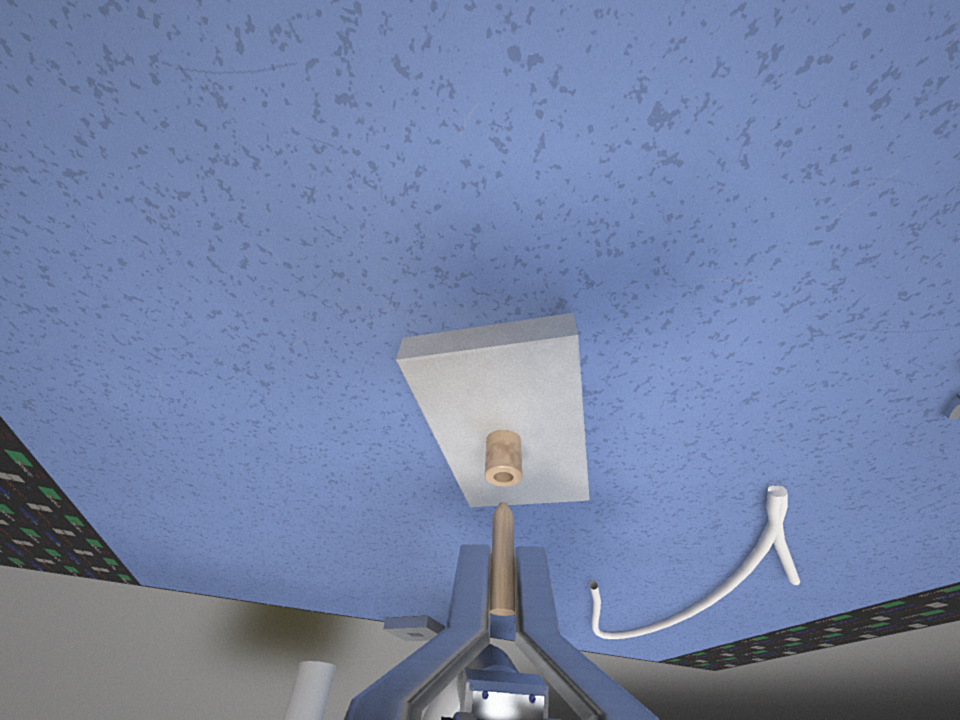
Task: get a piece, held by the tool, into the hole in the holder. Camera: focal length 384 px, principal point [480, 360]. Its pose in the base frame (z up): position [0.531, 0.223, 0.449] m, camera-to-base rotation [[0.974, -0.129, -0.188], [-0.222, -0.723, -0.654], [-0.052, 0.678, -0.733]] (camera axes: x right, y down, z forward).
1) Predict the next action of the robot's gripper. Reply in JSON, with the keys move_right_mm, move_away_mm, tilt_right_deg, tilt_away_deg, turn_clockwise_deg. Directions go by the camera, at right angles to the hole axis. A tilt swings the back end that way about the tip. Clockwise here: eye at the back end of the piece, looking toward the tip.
{"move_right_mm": 0.0, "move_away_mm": 0.1, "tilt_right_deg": 0, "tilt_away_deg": 0, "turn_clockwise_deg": 0}
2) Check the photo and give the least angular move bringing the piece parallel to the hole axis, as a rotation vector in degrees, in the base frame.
[0, 0, 0]
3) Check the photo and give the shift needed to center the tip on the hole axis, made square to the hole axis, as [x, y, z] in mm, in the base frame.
[0.0, -0.1, 0.0]
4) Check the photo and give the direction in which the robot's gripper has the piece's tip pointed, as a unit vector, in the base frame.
[0.00, 0.00, -1.00]
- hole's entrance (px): [503, 477]
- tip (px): [503, 503]
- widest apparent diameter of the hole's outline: 20 px
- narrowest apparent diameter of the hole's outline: 11 px
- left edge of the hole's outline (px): [493, 477]
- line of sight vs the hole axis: 60°
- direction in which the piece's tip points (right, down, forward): [0.05, -0.68, 0.73]
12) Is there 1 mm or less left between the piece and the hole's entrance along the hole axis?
no
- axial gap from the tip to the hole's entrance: 9.4 mm
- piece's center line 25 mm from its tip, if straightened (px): [502, 591]
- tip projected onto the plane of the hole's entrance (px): [503, 477]
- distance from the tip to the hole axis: 0.1 mm
